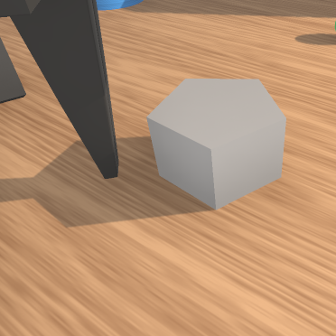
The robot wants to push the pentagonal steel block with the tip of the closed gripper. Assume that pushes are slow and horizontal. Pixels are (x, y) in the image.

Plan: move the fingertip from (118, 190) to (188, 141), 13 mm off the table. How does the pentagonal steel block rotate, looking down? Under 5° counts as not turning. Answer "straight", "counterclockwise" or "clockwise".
clockwise
